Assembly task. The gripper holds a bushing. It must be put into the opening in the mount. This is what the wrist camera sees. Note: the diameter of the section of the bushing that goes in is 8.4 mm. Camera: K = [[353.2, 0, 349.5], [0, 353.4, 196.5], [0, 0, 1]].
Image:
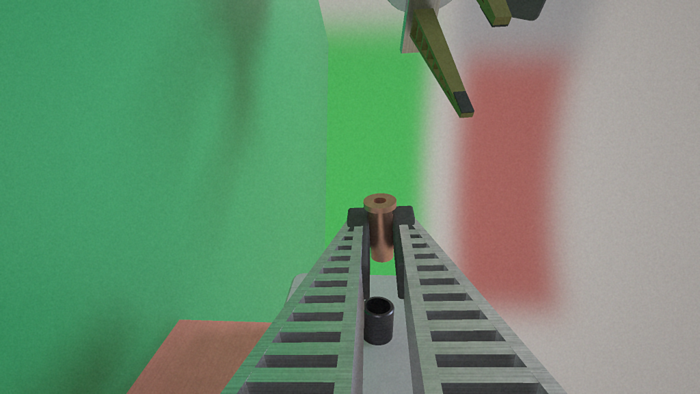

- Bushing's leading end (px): (382, 255)
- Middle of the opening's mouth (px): (378, 305)
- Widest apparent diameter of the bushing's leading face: 23 px
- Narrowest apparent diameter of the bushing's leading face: 13 px
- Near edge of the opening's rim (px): (377, 314)
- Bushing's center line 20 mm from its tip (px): (380, 208)
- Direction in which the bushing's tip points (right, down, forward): [0.07, 0.89, 0.45]
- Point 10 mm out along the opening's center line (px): (379, 282)
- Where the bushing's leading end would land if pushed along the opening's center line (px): (380, 288)
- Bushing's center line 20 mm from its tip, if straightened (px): (384, 205)

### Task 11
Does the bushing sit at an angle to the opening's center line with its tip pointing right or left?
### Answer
Right

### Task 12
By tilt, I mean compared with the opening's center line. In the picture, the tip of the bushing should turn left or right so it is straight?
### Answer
left

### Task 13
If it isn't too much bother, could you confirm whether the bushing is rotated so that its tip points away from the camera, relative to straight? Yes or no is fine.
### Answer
Yes

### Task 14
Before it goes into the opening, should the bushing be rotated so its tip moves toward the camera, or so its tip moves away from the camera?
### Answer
It should be rotated so its tip moves toward the camera.

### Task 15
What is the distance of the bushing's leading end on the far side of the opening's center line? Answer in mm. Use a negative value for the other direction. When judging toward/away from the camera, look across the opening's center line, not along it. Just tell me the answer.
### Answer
10.6

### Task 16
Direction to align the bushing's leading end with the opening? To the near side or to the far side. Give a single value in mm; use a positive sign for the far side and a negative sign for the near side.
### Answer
-10.6
